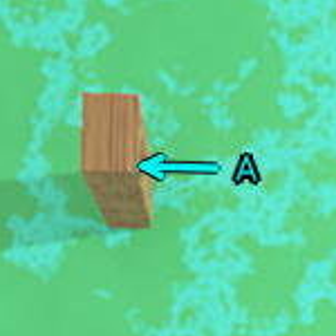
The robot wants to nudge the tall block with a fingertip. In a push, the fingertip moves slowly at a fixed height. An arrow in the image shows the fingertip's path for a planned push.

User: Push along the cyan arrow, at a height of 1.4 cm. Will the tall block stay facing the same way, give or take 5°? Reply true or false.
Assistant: false
